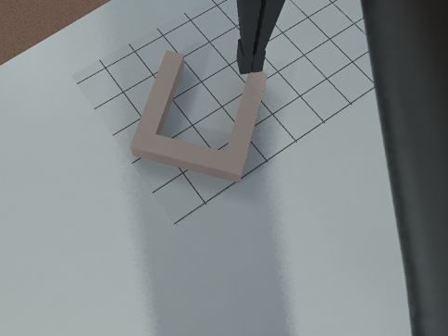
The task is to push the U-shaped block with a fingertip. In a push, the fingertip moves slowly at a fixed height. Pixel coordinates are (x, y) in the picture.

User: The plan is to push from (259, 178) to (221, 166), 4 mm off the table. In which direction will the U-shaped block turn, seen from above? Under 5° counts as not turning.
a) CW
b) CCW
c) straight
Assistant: a
